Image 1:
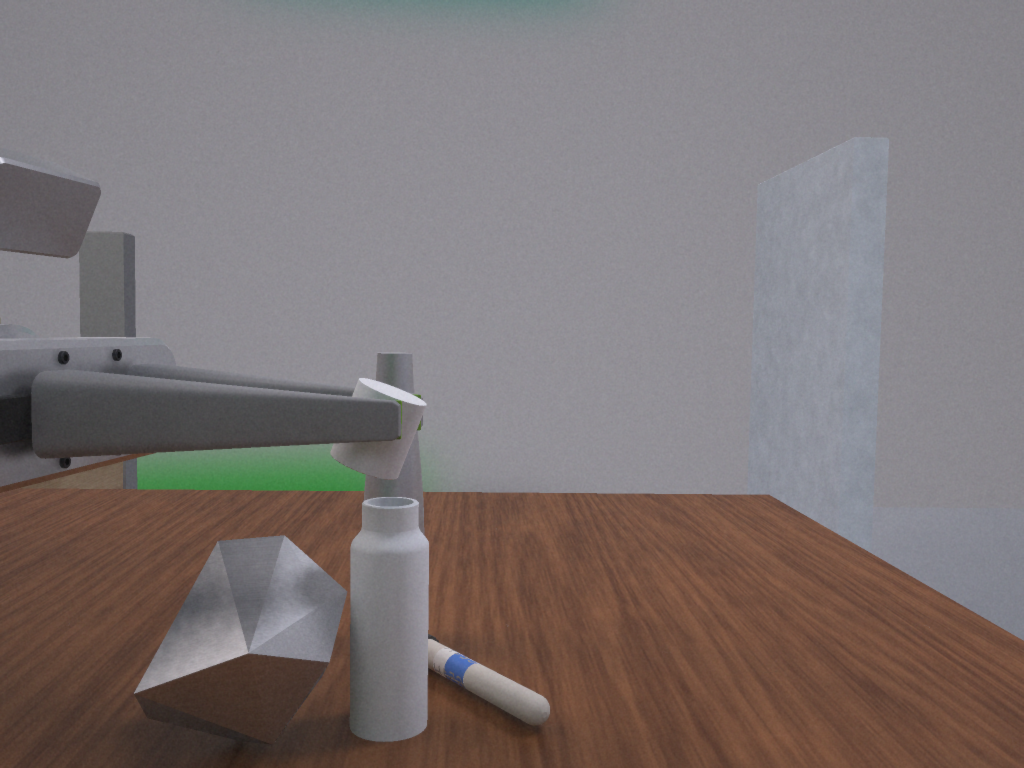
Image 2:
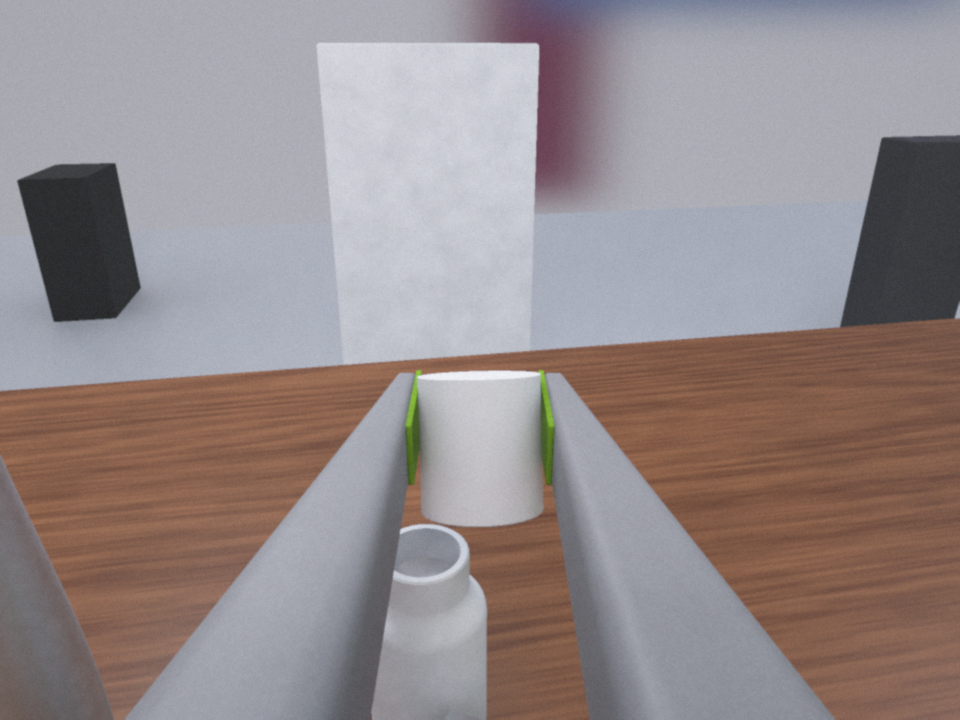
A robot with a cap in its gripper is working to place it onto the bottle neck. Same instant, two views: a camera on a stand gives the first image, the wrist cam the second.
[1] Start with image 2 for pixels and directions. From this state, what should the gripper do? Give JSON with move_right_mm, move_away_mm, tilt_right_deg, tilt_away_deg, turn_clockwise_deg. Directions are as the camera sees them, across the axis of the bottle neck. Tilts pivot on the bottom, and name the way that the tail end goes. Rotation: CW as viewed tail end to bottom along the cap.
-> {"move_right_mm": -13.6, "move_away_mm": 6.9, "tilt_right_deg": 0, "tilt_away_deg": -21, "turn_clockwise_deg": 0}
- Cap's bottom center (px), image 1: [364, 465]
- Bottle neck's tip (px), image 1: [390, 502]
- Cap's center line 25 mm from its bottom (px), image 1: [388, 403]
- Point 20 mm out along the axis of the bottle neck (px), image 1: [390, 450]
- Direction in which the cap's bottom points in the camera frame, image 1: [-0.37, 0.92, 0.09]
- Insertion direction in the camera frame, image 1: [-0.02, 1.00, 0.06]
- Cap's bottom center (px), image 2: [482, 510]
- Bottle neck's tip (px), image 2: [423, 551]
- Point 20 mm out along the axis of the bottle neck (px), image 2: [420, 479]
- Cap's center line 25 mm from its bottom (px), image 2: [479, 396]
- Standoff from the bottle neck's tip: 16.2 mm
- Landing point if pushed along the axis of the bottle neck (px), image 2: [482, 569]
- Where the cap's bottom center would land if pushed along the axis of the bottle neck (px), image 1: [363, 508]
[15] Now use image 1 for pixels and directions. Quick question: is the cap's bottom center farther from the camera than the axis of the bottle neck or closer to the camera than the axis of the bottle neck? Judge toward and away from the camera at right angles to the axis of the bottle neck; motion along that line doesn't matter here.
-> Closer
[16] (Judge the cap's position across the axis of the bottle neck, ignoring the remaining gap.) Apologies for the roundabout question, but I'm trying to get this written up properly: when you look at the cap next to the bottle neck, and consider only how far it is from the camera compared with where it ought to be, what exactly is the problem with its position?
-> It's too close to the camera
